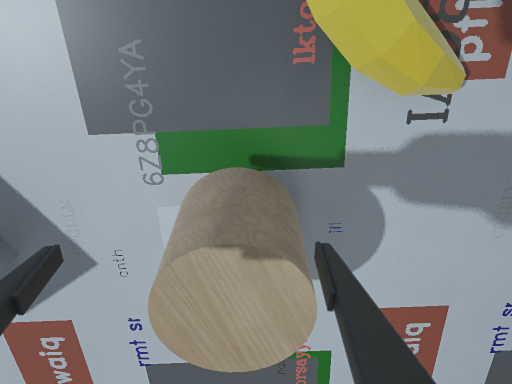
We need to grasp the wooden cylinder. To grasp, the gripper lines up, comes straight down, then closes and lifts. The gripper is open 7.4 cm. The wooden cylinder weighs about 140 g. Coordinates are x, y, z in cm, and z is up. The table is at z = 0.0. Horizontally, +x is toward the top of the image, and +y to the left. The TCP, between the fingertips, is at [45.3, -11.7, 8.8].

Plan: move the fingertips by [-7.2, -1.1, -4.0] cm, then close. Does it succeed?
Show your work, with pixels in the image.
Open fingertips: [158, 329] and [314, 327]
Their height above the table: 4.9 cm
Way in: clear.
The fingers overlap it by 2.2 cm from their tips.
They meet a corner or a slope.
That's too steep for friction to hold.
Answer: No

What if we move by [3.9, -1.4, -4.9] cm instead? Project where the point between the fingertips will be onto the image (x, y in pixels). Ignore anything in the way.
[238, 86]

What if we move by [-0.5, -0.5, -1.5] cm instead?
[210, 236]
